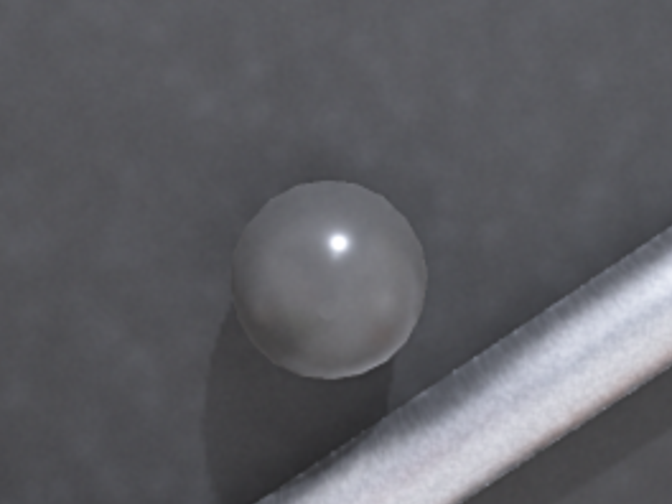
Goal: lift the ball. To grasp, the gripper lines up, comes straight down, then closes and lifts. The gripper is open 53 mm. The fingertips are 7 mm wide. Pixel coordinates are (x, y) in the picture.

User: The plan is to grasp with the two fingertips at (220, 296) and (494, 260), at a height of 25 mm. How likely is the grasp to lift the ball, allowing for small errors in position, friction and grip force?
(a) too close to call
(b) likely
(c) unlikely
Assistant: a
